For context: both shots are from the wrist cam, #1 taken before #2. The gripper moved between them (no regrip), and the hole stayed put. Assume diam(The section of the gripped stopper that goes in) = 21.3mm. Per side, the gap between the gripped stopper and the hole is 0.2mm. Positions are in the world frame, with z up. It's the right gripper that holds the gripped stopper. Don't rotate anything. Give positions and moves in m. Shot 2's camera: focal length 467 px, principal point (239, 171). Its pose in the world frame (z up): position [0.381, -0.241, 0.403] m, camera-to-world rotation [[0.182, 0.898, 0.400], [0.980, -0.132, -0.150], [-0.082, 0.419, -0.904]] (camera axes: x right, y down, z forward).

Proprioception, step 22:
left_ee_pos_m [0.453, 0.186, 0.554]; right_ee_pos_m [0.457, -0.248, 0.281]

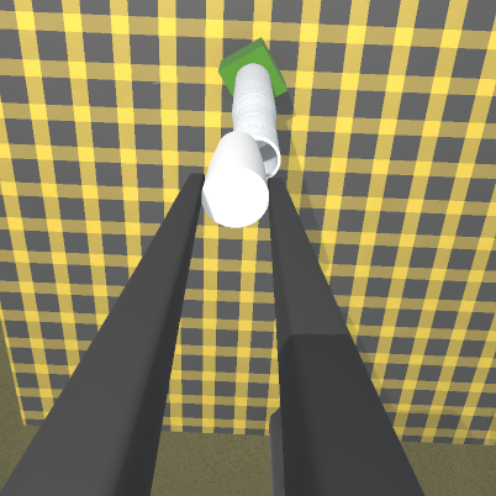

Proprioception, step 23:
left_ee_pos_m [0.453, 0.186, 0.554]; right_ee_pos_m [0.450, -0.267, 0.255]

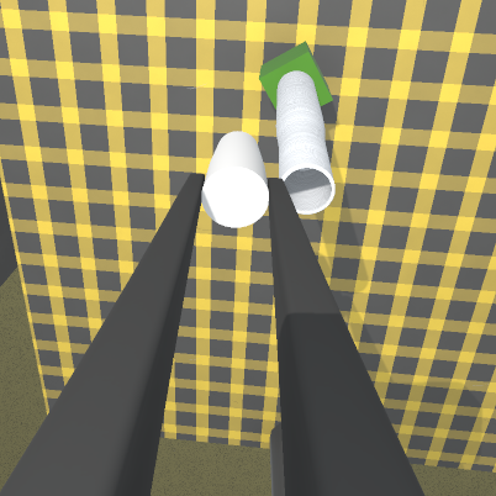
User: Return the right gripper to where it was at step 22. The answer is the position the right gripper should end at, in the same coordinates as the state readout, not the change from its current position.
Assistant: [0.457, -0.248, 0.281]
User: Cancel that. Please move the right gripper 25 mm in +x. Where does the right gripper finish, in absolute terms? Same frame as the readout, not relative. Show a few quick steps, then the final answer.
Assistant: Now at [0.450, -0.267, 0.255]
Move by [0.025, 0.000, 0.000]
x: 0.450 + 0.025 = 0.475
y: -0.267 + 0.000 = -0.267
z: 0.255 + 0.000 = 0.255
So: [0.475, -0.267, 0.255]
